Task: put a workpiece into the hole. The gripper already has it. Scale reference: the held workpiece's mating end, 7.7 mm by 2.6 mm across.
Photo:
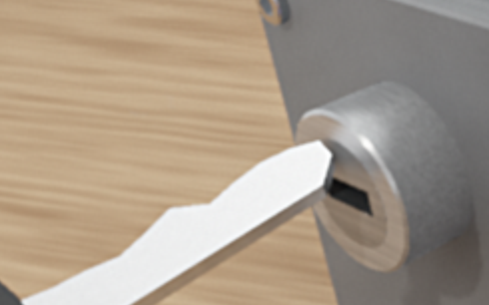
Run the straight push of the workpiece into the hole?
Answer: No. Tilt the workpiece's back end 7° toward the top of the picture and 15° toward the viewer, pivoting on its tip. Twist it 24° anticlockwise, as seen from its back end. Move the workpiece 5 mm toward the bottom of the picture and 1 mm away from the viewer. Then slide it straight in.
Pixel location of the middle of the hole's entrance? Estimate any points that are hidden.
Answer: (348, 194)
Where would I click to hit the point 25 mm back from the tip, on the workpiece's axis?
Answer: (123, 279)
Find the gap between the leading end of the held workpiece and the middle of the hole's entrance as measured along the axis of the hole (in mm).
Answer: 1 mm
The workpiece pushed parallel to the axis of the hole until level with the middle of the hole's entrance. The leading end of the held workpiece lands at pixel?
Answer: (331, 153)
